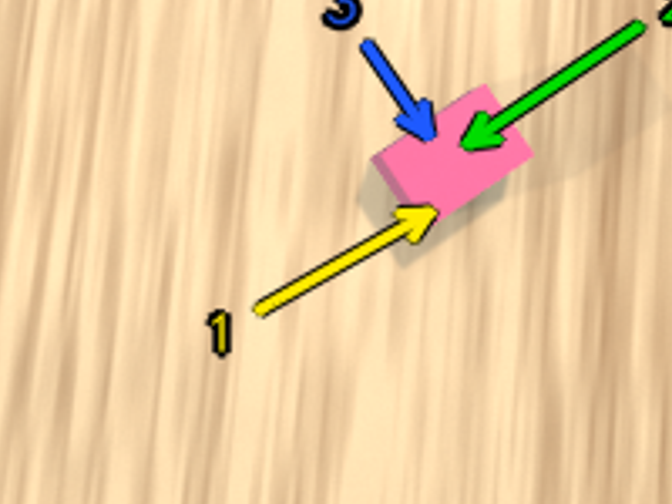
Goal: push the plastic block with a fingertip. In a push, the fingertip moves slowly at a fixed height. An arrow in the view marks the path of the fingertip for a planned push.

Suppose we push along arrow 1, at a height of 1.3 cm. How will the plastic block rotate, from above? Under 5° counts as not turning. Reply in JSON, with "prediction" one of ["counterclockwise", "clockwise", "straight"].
{"prediction": "counterclockwise"}
